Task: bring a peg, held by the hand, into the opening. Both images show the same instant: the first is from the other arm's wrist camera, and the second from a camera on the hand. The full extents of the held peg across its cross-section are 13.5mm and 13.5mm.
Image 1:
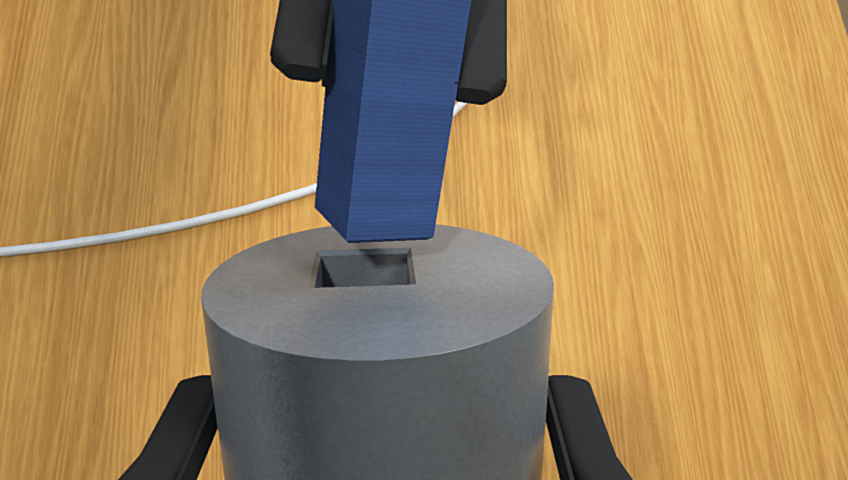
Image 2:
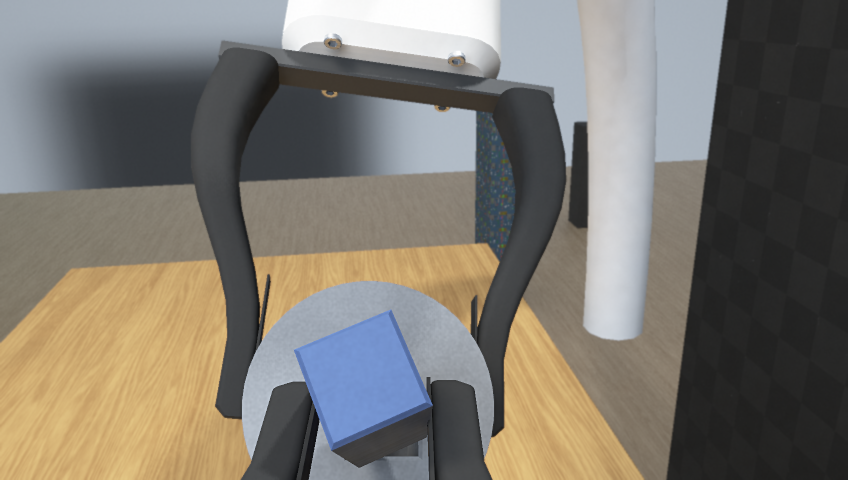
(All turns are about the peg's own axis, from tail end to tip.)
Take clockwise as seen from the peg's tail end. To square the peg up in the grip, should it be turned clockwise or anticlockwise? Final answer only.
clockwise
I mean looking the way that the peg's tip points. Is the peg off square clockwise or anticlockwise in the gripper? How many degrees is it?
anticlockwise, 23°
